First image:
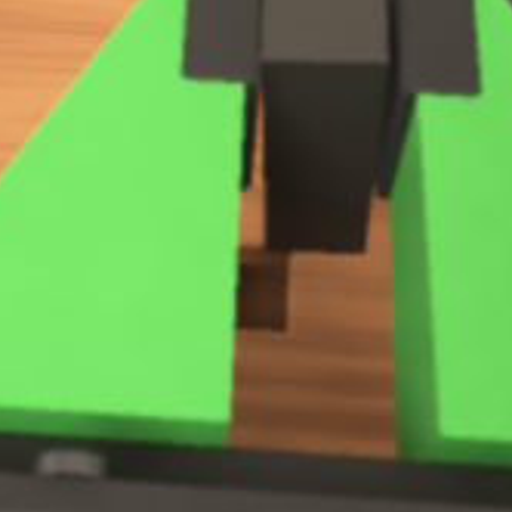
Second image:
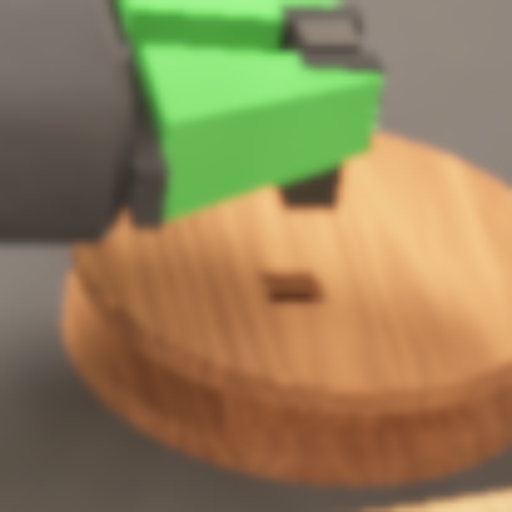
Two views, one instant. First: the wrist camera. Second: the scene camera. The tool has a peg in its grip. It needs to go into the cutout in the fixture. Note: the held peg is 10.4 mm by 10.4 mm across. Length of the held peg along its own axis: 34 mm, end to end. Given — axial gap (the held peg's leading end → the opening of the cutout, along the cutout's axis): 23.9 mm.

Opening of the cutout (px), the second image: [293, 285]
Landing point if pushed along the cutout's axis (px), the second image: [289, 303]
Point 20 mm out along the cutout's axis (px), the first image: [253, 204]
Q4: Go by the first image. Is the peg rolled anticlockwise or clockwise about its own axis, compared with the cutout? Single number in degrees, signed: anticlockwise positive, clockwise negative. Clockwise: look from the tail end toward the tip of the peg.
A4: 0
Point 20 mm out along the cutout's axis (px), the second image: [307, 197]
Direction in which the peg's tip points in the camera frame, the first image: [0.06, 0.61, 0.79]
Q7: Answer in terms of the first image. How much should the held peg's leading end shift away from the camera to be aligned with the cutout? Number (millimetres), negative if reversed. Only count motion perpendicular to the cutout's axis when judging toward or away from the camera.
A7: 1.4
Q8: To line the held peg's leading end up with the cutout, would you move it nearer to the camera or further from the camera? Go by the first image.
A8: Further
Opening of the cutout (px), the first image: [245, 285]
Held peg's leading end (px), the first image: [314, 208]
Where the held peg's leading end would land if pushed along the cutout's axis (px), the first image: [297, 304]
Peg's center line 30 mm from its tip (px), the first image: [322, 41]
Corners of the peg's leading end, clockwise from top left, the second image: [273, 184], [326, 184], [338, 210], [283, 210]
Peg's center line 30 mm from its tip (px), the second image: [325, 53]
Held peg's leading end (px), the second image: [305, 197]
